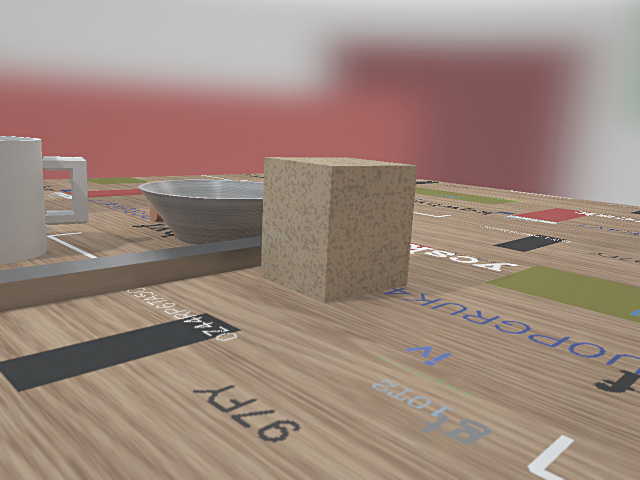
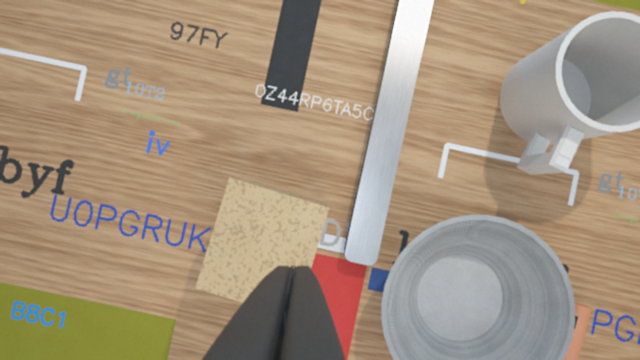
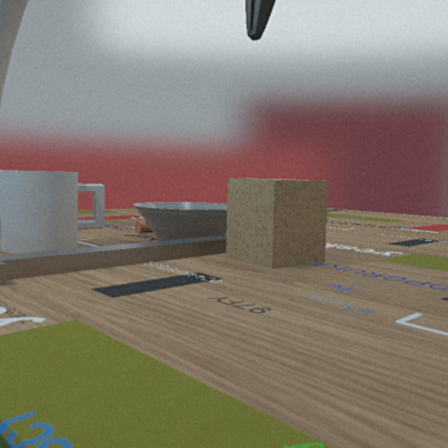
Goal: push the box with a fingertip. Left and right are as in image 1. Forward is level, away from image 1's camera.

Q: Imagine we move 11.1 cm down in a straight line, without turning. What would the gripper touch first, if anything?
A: Nothing
